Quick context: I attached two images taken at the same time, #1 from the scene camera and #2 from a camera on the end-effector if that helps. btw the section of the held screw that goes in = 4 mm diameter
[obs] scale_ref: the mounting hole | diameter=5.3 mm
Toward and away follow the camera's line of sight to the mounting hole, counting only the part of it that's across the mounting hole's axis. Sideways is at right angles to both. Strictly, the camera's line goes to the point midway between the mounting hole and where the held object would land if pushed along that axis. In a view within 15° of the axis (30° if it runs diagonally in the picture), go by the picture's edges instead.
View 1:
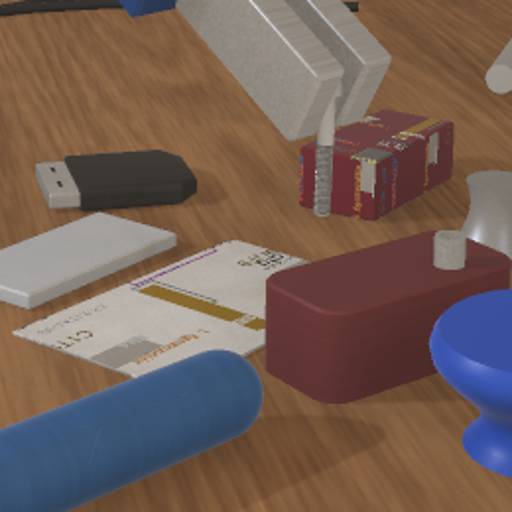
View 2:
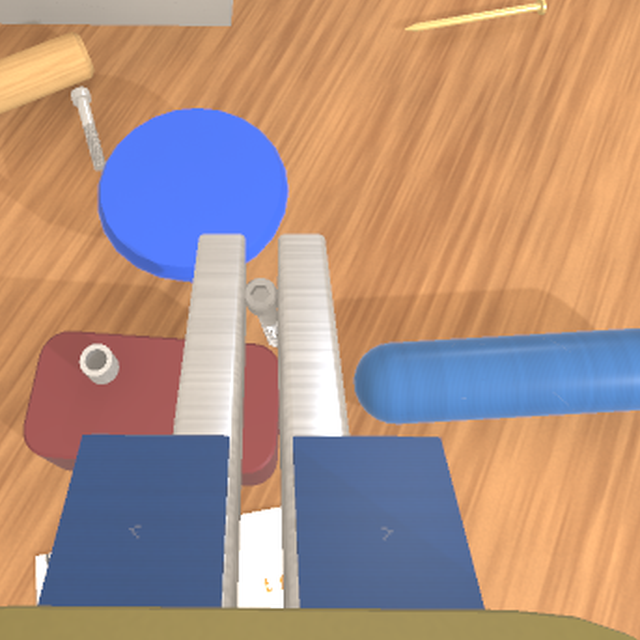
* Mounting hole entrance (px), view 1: x=450, y=235
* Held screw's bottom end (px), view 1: x=321, y=213
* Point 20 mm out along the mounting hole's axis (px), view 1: x=453, y=158
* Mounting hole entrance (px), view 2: x=96, y=359
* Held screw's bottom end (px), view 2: x=276, y=338
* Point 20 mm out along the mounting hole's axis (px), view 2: x=74, y=334
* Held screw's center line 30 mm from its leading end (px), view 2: x=260, y=296
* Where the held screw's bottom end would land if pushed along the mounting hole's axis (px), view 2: x=277, y=358
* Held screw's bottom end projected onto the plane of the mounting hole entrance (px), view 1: x=320, y=277

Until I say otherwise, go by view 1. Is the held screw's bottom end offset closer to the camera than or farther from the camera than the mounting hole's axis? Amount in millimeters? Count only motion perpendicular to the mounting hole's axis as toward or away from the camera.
Closer, 30.8 mm

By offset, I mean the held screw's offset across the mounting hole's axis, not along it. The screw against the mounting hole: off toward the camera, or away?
toward the camera

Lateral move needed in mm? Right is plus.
30.8 mm

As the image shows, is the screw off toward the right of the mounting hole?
No

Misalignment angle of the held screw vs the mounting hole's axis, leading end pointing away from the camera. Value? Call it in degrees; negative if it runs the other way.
-5

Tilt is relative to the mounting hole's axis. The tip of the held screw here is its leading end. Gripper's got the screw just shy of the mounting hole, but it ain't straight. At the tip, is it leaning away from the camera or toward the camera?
Toward

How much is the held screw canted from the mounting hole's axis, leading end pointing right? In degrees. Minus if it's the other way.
-1

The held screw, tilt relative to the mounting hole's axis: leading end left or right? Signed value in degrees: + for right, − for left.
-1
